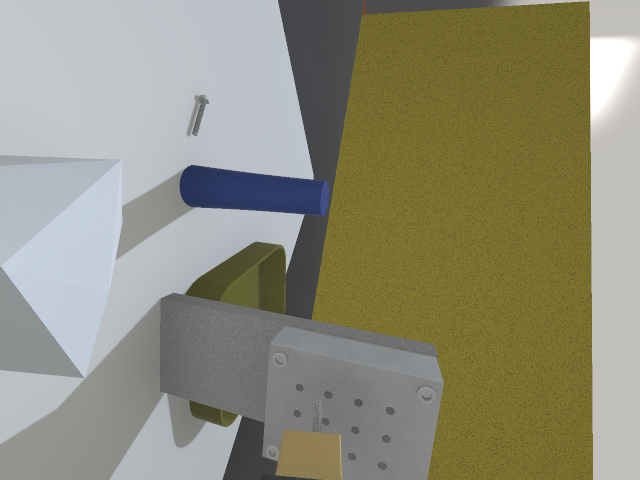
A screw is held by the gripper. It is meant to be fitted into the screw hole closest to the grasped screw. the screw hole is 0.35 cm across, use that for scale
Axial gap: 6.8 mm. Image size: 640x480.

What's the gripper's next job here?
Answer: Tilt the screw's back end 12 degrees to the left and 8 degrees nearer to the camera, pivoting on its tip. Move the screw 2.5 mm to the right. Then guide it straight in.
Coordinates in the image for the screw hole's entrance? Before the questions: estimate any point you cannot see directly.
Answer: [328, 395]
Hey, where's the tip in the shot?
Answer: [319, 402]
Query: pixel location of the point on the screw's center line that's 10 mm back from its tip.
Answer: [316, 426]
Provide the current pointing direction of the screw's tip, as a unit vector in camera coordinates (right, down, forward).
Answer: [0.09, -0.31, 0.95]
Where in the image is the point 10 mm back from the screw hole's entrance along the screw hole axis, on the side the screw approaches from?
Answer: [322, 412]
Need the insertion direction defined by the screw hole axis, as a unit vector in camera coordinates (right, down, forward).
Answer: [0.25, -0.12, 0.96]
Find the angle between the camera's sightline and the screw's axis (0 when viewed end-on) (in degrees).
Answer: 49
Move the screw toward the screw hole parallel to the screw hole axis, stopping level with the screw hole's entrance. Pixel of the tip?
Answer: [323, 391]
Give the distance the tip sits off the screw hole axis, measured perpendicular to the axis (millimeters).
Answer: 2.5
